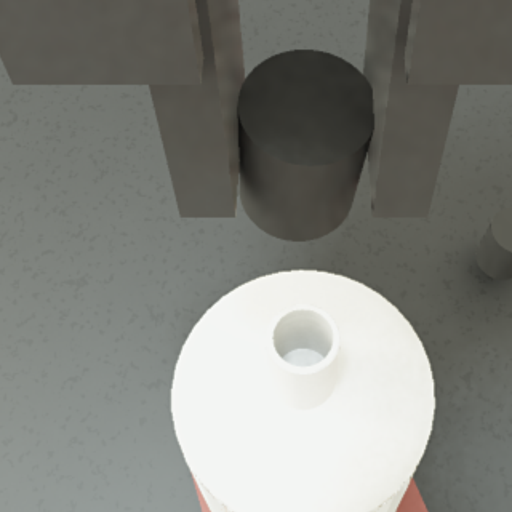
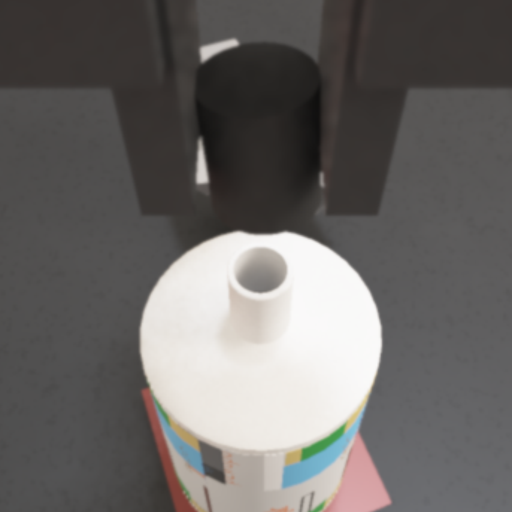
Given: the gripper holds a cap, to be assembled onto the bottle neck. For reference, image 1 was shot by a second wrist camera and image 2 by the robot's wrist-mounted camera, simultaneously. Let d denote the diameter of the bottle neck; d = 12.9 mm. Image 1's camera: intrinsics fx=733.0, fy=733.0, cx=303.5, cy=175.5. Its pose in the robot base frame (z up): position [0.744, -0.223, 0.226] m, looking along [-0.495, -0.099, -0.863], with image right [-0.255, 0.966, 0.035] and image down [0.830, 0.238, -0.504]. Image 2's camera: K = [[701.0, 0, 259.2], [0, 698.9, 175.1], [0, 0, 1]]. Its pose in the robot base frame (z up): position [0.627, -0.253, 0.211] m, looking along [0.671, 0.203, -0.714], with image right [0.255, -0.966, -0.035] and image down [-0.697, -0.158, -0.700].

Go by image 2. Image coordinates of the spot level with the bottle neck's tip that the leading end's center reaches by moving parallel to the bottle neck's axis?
(265, 306)
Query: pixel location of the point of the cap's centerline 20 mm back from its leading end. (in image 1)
(307, 111)
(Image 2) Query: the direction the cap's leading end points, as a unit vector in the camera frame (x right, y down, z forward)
[0.07, 0.72, 0.69]
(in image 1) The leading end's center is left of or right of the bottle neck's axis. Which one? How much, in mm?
Left, 0.8 mm
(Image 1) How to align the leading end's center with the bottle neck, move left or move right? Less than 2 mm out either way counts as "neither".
neither
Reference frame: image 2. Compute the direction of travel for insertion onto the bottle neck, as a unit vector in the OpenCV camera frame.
[0.00, 0.63, 0.78]
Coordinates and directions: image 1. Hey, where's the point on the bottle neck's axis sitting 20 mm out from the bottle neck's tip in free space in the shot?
(302, 283)
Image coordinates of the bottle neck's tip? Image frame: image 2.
(260, 269)
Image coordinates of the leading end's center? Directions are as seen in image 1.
(296, 189)
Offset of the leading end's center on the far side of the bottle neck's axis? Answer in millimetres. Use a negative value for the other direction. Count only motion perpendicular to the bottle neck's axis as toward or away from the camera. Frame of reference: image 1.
+7.9
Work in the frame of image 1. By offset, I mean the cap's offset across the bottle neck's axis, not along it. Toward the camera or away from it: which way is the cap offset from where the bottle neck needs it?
Away
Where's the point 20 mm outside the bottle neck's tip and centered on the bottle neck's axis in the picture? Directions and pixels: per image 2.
(260, 207)
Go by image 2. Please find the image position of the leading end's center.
(266, 195)
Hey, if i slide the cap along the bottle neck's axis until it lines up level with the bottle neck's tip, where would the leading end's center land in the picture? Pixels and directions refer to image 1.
(298, 295)
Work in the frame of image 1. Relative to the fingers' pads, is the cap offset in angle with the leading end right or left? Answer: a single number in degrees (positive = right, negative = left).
-4
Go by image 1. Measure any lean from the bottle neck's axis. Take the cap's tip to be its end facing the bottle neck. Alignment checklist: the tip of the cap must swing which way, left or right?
right
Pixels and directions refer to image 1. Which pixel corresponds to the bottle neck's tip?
(303, 337)
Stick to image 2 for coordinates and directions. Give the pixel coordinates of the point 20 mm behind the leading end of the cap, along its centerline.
(256, 86)
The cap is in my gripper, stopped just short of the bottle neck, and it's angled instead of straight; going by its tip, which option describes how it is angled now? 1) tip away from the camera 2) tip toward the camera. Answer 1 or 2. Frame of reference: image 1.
1
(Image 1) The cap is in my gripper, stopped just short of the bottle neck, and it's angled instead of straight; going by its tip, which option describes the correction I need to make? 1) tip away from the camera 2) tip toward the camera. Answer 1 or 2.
2
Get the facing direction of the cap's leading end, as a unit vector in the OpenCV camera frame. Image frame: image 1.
[-0.07, 0.48, 0.88]
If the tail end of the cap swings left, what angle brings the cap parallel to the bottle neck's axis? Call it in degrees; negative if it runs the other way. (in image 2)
-4
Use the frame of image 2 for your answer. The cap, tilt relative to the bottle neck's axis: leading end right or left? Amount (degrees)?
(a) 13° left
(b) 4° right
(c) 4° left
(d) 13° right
b
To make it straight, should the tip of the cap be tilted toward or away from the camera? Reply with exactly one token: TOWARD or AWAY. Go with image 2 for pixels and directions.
AWAY
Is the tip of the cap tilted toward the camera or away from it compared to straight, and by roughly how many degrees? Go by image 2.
Toward the camera, 7°
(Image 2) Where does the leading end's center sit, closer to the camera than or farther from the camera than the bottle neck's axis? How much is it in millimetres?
Closer, 7.9 mm
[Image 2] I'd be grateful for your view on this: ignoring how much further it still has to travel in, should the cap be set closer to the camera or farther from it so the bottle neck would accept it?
farther
